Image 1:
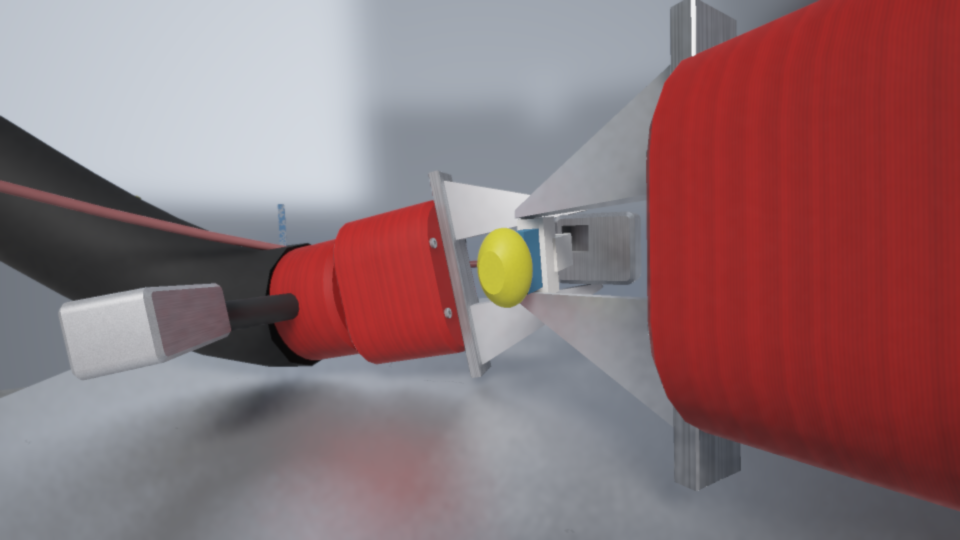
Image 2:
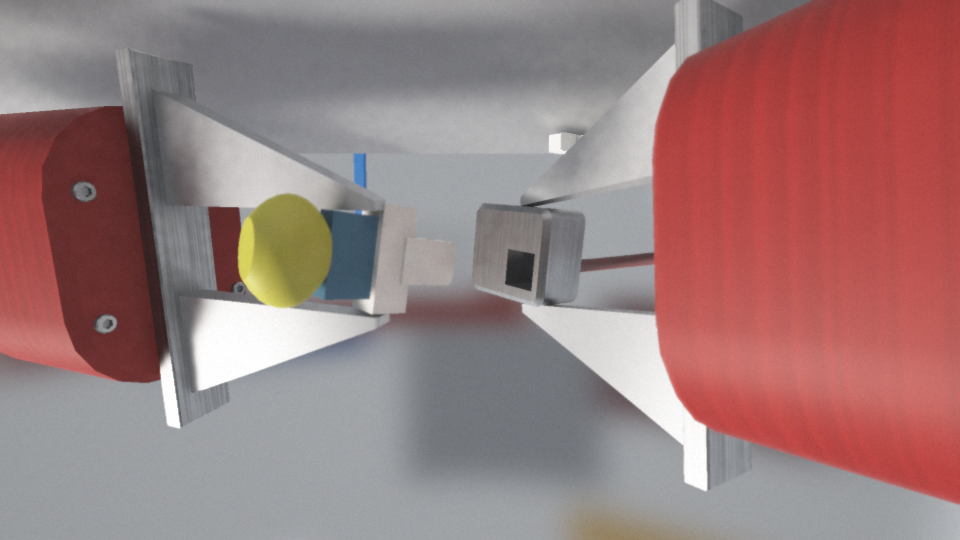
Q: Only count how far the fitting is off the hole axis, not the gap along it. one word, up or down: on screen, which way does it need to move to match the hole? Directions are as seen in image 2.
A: down
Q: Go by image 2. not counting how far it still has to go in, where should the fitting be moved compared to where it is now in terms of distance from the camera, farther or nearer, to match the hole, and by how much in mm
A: nearer, 1.6 mm
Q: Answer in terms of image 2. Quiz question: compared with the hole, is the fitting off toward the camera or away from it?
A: Away from it
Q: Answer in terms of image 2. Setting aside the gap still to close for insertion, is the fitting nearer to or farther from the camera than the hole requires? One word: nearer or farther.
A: farther
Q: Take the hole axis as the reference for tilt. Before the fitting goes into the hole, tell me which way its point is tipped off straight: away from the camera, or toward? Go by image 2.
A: Away
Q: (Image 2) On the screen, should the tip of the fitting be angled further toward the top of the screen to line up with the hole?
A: Yes
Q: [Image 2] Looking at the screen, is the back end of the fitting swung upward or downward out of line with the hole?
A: upward
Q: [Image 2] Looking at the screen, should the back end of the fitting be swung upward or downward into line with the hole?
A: downward
